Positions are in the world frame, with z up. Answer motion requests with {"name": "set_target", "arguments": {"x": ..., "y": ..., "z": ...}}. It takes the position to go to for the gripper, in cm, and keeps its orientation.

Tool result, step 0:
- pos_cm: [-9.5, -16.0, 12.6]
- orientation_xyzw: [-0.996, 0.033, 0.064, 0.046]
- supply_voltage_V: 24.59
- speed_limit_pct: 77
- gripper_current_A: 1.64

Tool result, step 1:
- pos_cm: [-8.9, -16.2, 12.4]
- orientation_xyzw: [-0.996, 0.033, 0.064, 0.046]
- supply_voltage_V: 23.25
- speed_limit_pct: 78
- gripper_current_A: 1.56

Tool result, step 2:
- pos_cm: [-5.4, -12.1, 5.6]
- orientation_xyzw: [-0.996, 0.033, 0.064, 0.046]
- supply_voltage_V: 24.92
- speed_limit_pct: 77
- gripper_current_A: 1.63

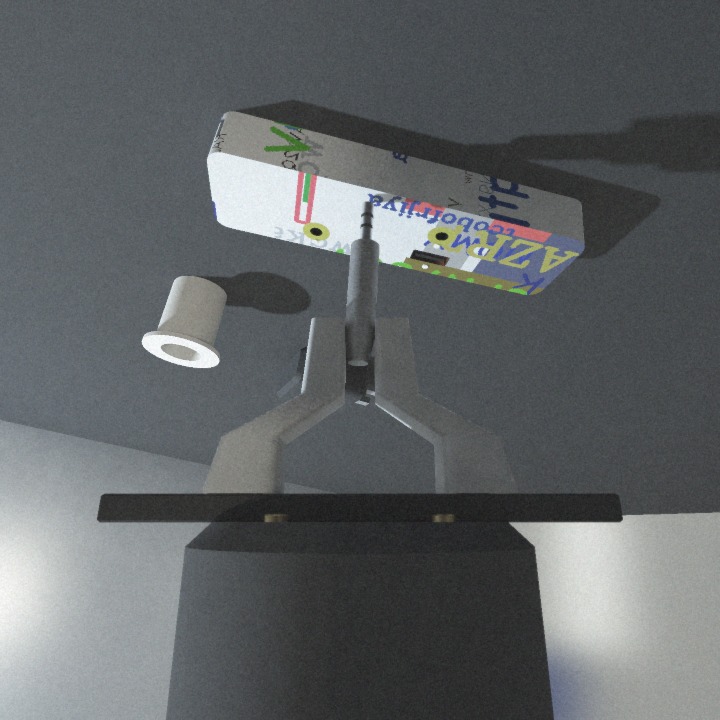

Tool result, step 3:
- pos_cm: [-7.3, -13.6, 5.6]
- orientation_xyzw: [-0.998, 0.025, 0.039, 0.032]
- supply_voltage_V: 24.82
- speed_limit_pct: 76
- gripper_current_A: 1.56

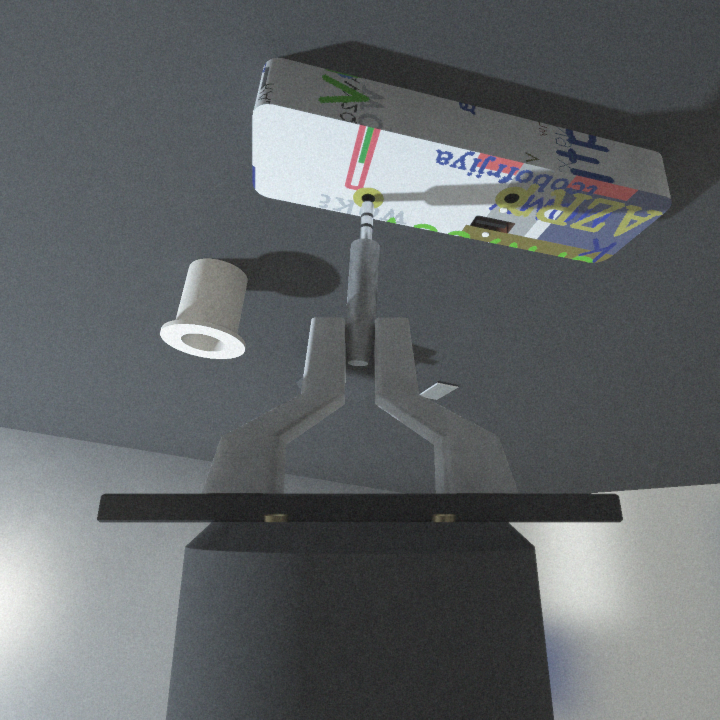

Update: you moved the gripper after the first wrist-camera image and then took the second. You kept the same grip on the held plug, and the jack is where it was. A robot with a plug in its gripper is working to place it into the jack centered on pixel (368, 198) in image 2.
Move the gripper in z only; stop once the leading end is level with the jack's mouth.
{"name": "set_target", "arguments": {"x": -7.3, "y": -13.6, "z": 5.4}}
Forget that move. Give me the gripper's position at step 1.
[-8.9, -16.2, 12.4]
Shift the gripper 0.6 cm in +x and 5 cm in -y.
{"name": "set_target", "arguments": {"x": -6.7, "y": -18.6, "z": 5.6}}
